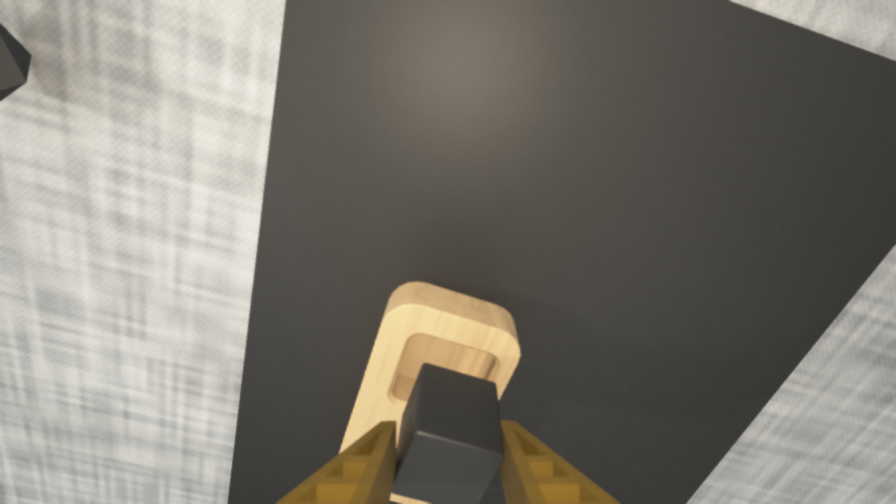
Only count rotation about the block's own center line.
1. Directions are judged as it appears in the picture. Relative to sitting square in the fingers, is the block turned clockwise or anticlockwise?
Clockwise
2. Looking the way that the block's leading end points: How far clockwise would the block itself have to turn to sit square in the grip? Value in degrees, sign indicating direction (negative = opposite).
-19
